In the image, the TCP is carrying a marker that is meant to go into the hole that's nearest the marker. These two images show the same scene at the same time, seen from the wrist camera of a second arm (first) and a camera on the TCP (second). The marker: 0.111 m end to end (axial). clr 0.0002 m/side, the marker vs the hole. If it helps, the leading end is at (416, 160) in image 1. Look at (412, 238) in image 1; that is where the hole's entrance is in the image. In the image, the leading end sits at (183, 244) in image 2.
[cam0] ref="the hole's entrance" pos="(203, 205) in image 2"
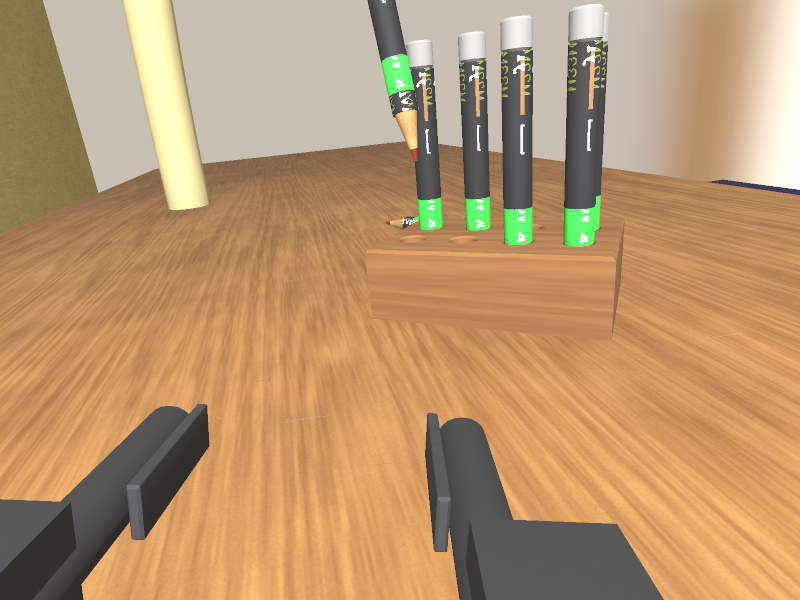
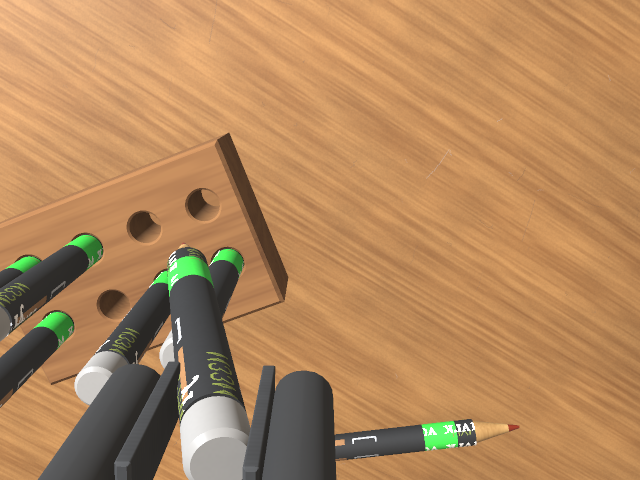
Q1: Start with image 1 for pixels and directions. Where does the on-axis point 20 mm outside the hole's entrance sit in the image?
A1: (409, 194)
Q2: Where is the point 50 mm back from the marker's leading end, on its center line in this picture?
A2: (390, 43)
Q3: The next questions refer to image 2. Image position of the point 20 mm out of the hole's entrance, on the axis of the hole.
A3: (192, 217)
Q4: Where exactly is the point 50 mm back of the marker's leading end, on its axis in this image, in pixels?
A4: (194, 306)
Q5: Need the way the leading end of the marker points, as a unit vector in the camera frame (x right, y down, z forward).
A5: [-0.24, -0.29, 0.92]
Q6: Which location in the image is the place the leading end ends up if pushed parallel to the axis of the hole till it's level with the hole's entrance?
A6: (202, 220)
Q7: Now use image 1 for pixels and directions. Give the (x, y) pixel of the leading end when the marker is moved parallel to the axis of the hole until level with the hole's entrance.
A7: (421, 236)
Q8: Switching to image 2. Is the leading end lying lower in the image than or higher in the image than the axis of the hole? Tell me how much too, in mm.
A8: lower, 5.6 mm
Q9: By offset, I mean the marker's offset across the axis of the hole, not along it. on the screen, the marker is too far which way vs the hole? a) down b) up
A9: a
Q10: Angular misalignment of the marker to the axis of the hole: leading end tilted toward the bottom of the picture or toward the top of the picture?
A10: up
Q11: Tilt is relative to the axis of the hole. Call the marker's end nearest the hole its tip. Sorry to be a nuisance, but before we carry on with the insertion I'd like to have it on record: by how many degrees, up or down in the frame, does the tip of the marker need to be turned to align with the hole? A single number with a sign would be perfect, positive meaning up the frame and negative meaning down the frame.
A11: -3°
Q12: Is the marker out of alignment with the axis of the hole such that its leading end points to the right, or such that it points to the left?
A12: left
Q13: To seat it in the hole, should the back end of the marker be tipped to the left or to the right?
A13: left
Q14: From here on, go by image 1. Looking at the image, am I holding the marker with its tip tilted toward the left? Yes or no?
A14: No
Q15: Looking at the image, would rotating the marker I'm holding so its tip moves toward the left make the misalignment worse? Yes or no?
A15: No
